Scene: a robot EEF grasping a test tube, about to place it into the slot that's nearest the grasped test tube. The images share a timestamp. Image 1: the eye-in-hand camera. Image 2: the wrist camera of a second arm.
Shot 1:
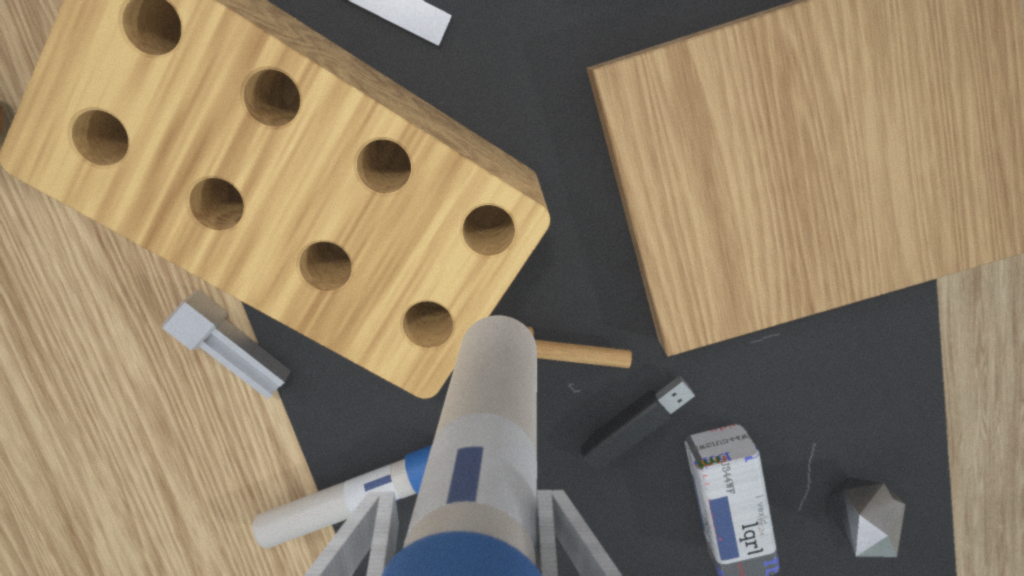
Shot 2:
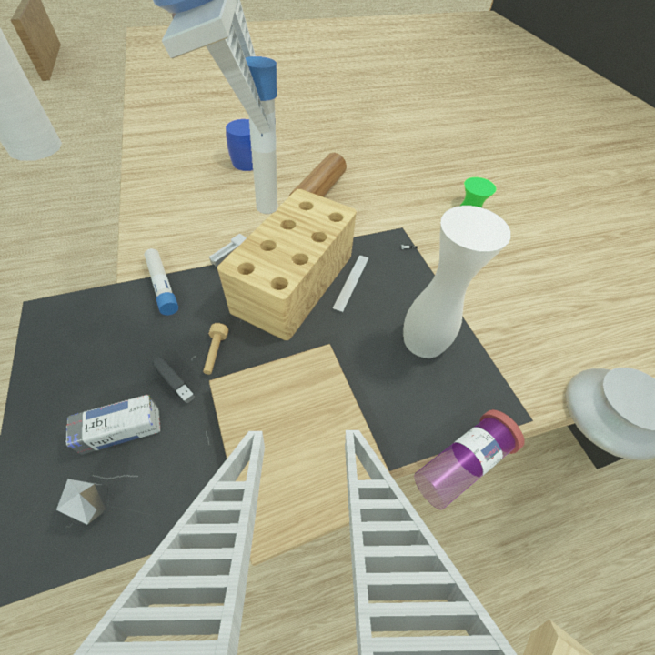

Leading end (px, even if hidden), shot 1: (498, 349)
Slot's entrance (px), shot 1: (488, 231)
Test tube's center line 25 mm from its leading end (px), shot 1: (490, 410)
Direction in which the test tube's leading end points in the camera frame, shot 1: [0.03, -0.28, 0.96]
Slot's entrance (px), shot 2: (279, 282)
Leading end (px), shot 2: (267, 208)
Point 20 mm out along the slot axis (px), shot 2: (277, 265)
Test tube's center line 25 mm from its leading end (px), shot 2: (265, 172)
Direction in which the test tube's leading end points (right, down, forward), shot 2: [-0.08, 0.63, 0.77]
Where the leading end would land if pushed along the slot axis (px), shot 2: (275, 284)
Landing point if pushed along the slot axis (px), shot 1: (496, 242)

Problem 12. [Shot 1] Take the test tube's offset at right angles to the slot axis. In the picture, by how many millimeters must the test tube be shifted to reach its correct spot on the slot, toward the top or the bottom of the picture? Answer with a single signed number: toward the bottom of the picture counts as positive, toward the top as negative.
-3.2 mm

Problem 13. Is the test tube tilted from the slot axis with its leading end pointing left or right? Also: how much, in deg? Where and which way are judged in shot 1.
3° right

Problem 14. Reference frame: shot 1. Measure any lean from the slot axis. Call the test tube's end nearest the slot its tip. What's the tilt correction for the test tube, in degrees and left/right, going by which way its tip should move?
3° left

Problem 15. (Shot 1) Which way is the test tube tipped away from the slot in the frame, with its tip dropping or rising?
dropping

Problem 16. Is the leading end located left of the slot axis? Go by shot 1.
No

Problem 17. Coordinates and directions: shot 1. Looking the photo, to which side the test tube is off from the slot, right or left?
Right
